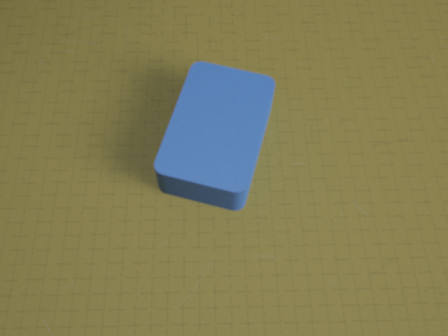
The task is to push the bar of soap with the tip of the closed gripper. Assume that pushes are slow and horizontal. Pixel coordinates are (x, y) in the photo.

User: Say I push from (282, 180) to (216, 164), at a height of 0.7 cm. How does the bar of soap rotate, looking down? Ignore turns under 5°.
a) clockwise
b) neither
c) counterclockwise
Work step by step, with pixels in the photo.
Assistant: In the photo, it goes mostly left.
The center of mass is at (217, 133).
The push's line passes below the center of mass.
Pushing left, below the center of mass, turns it clockwise.
Answer: a
